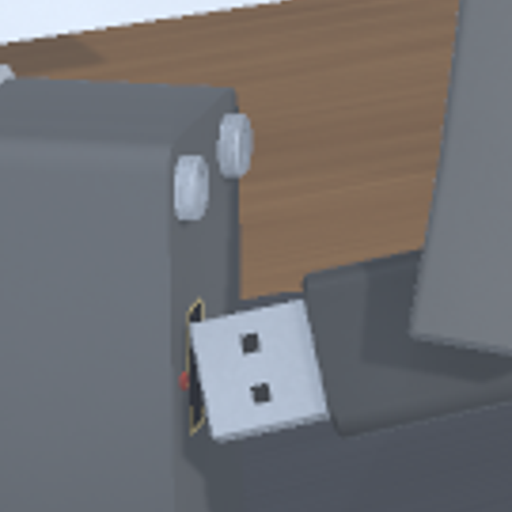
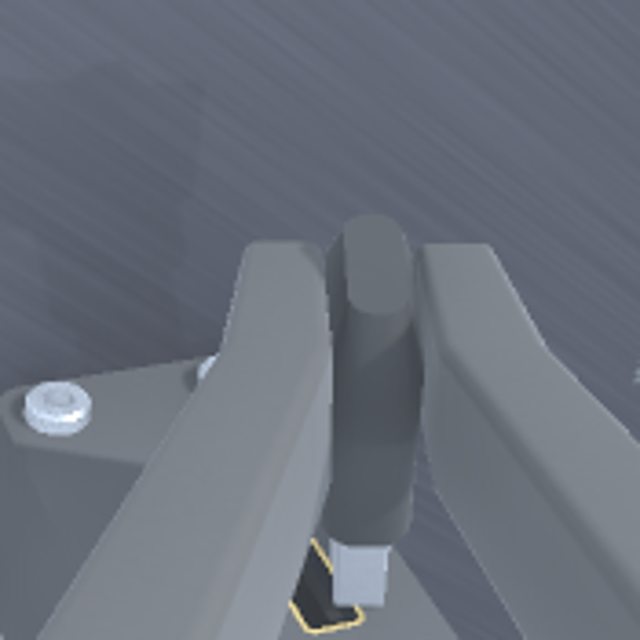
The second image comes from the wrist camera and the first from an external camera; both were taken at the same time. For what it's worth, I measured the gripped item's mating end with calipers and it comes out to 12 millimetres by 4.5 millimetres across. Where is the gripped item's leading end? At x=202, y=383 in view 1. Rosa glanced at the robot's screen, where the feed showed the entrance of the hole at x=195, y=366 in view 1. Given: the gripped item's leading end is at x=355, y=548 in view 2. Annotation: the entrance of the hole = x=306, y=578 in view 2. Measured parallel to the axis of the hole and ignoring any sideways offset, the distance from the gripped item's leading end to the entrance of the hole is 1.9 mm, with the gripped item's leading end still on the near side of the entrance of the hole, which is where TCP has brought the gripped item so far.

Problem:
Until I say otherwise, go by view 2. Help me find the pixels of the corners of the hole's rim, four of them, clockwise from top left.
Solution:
x=253, y=538, x=302, y=528, x=361, y=619, x=309, y=631

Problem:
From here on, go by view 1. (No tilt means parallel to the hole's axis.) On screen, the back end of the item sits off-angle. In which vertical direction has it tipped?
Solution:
Up

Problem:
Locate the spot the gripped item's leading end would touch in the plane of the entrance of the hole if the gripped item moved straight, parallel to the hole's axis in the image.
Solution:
x=183, y=382

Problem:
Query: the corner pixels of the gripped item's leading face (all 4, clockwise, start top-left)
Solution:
x=187, y=323, x=193, y=329, x=217, y=443, x=211, y=438

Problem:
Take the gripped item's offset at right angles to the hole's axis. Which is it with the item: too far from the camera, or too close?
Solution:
Too close to the camera, 4.7 mm.

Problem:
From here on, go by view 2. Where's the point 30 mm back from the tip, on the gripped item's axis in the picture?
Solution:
x=370, y=329

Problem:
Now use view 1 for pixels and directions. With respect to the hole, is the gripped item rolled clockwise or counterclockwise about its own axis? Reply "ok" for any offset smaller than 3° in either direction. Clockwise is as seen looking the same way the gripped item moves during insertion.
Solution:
clockwise

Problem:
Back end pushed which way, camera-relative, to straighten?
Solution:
Toward the camera.

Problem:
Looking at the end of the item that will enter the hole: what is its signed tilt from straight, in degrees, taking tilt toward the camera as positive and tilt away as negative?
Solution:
7°

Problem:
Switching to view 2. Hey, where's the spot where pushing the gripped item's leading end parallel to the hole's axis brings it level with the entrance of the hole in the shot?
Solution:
x=353, y=565

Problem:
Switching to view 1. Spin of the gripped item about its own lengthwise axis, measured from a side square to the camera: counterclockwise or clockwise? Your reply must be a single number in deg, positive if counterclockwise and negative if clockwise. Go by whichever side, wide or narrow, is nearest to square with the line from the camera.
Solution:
-9

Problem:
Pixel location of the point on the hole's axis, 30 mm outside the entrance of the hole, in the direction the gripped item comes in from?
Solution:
x=488, y=380

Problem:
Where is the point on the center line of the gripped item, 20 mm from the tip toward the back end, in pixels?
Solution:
x=398, y=340

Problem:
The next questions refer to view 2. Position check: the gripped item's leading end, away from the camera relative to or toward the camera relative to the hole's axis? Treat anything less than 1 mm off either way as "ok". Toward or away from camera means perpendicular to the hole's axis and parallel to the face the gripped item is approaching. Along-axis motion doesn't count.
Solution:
away
